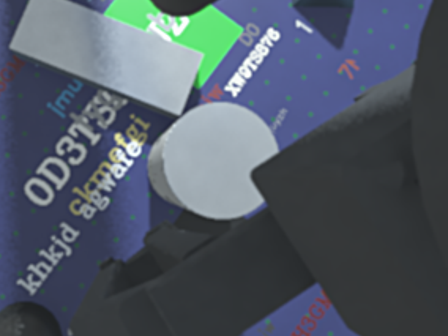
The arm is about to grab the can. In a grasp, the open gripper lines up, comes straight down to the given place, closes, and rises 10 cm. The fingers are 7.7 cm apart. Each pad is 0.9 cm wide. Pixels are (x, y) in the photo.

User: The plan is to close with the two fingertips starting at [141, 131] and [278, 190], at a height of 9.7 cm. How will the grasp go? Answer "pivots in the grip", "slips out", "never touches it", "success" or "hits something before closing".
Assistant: success
